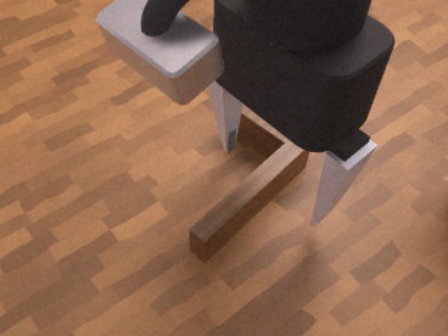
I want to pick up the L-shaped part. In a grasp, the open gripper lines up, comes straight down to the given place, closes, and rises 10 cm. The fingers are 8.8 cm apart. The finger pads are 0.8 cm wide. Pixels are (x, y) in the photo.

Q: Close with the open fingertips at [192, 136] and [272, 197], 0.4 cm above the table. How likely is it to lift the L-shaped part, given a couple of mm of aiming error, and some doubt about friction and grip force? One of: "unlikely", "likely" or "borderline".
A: borderline
